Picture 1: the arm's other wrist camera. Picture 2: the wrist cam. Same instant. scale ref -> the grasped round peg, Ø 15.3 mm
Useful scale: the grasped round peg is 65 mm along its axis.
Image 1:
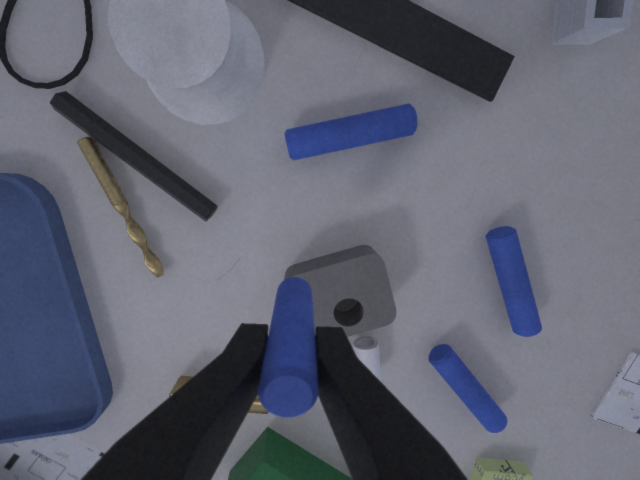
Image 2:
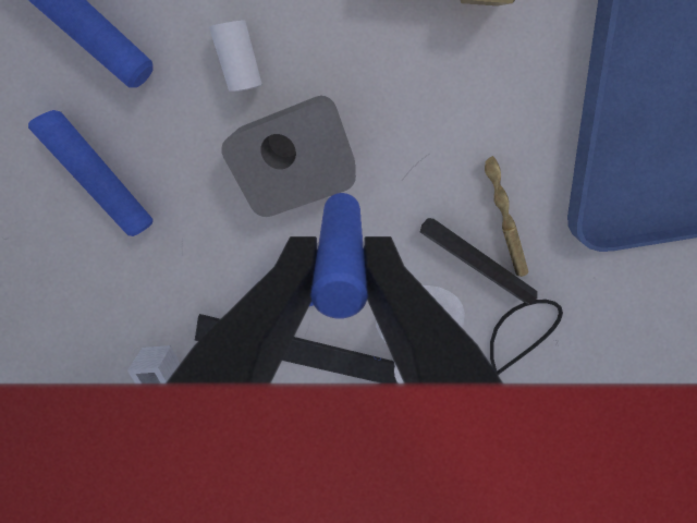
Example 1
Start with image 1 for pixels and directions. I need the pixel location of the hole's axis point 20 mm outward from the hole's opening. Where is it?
(354, 331)

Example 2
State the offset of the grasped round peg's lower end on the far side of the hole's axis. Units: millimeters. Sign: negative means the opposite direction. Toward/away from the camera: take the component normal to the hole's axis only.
-24

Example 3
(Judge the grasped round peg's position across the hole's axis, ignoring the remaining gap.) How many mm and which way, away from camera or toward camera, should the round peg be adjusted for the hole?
24 mm away from the camera.

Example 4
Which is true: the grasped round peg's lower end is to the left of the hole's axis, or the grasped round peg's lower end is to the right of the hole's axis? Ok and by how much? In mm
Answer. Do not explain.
24 mm left

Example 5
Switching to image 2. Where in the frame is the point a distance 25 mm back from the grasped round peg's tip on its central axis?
(341, 235)

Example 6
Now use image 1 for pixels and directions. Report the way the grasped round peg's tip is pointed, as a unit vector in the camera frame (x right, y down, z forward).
[-0.05, -0.25, 0.97]

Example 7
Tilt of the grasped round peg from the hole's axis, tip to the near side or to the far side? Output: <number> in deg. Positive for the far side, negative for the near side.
-2

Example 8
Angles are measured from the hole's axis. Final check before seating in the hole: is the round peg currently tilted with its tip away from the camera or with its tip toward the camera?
It is tilted with its tip 2° toward the camera.

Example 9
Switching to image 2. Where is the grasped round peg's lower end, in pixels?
(342, 209)

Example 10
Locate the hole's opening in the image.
(278, 152)

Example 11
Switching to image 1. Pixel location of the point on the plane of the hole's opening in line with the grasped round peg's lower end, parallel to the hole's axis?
(295, 276)

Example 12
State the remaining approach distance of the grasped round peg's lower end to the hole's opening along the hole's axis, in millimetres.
21 mm

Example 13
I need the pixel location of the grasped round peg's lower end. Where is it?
(294, 292)

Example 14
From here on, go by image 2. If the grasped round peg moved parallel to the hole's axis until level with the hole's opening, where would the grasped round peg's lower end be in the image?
(342, 190)

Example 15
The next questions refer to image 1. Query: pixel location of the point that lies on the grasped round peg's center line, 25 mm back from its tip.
(292, 319)

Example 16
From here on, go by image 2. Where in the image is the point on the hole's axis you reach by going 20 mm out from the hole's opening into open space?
(270, 166)

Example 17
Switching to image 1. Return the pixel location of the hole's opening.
(348, 312)

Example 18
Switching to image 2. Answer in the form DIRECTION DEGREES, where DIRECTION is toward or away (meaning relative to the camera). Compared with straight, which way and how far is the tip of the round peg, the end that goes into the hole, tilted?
away 2

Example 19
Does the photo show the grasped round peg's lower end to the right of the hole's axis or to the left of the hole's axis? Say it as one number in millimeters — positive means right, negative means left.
33

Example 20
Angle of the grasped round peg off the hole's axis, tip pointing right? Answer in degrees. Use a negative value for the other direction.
1
